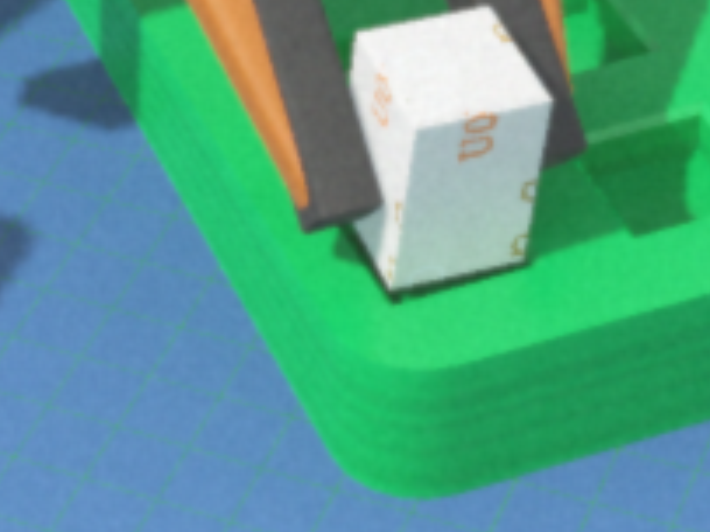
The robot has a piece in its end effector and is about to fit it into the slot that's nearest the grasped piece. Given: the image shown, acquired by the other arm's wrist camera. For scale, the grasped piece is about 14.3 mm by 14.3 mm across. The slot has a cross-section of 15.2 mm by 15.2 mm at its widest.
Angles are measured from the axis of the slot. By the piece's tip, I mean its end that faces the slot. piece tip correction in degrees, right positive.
6

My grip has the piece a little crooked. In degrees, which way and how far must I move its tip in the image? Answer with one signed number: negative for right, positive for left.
-6°

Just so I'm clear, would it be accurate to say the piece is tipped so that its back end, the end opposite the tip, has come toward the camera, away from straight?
Yes

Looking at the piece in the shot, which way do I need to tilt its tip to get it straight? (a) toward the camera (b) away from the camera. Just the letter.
a

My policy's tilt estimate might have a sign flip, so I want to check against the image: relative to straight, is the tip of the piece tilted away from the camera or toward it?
The tip is tilted away from the camera.
